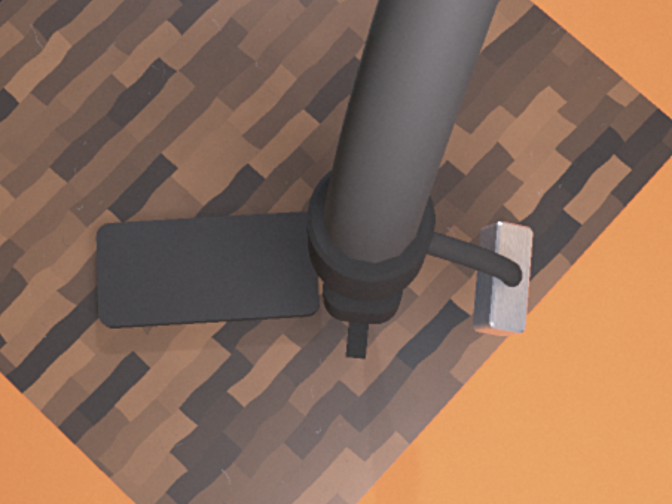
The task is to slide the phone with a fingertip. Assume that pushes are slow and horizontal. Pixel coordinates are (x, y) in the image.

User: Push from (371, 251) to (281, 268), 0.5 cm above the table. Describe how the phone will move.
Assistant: It slides along with almost no turn.
